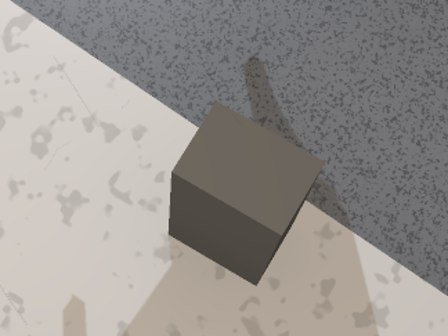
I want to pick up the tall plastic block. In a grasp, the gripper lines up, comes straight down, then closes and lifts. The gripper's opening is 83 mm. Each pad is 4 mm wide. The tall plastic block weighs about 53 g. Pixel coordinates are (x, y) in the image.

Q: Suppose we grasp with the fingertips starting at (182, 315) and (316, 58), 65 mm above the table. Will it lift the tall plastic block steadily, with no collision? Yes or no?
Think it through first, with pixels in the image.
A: Way in: clear.
The fingers overlap it by 8 mm from their tips.
Width at the pads: 23 mm
Once gripped, the pads press on it head-on.
Weight: about 53 g
Center of mass: (238, 202), 2 mm horizontally from the middle of where it's gripped
The pads can hold that.
Answer: Yes
